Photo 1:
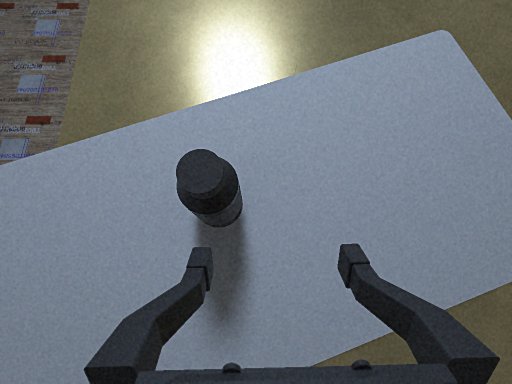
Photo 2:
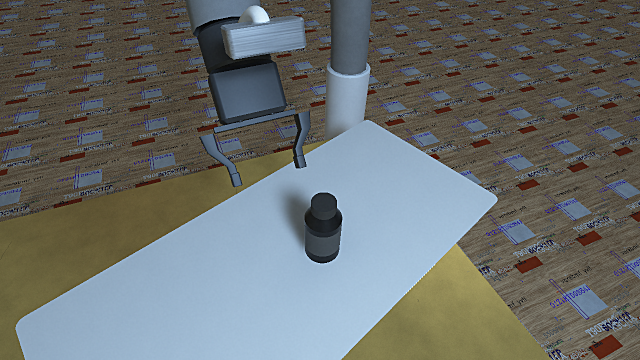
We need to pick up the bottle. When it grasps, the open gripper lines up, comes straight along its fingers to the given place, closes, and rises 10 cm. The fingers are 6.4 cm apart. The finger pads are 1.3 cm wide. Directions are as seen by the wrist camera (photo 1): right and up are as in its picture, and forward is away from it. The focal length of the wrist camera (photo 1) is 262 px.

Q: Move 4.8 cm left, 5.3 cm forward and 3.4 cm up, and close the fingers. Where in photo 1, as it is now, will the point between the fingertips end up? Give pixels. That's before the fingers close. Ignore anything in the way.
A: [202, 191]

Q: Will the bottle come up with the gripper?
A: Yes.

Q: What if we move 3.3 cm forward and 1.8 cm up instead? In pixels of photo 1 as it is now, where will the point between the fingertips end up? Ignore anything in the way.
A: [271, 216]

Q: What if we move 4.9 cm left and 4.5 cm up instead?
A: [179, 170]
